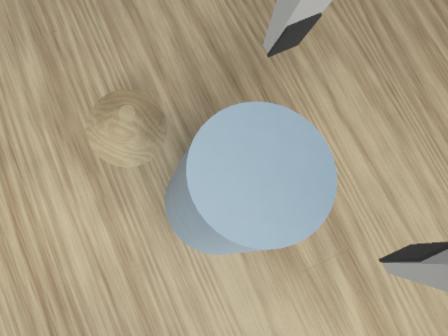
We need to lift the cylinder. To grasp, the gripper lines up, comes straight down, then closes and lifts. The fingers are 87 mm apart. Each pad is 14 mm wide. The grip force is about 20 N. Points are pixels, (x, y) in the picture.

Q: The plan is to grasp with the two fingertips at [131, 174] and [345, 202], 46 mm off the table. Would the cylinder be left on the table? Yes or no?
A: No
